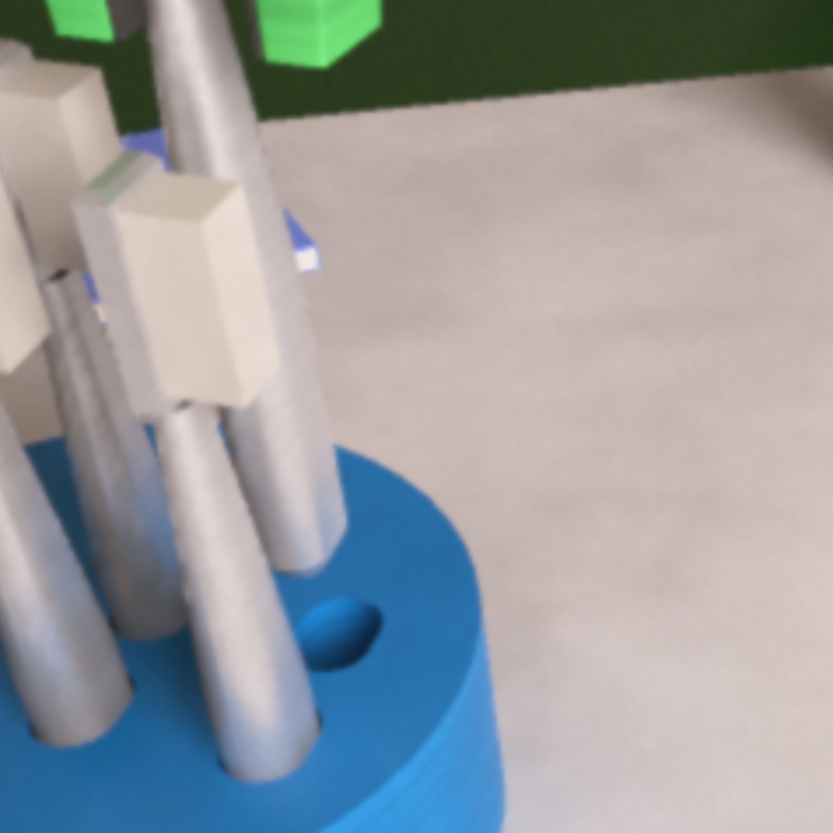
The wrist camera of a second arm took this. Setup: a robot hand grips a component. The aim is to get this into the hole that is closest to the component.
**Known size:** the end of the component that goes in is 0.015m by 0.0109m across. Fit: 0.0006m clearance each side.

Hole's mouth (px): [335, 634]
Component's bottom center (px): [305, 556]
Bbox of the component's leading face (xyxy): [278, 535, 333, 578]
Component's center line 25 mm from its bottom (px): [273, 410]
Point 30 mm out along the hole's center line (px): [298, 461]
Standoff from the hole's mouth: 12.1 mm
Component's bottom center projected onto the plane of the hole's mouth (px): [320, 622]
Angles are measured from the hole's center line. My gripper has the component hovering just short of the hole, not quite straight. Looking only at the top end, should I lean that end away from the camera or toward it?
Away from the camera.
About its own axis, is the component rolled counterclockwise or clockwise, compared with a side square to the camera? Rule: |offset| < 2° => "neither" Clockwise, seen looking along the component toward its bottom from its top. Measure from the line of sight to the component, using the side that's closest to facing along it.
Clockwise
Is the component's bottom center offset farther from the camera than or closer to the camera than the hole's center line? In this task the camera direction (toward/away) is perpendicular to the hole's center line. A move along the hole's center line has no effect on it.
Farther
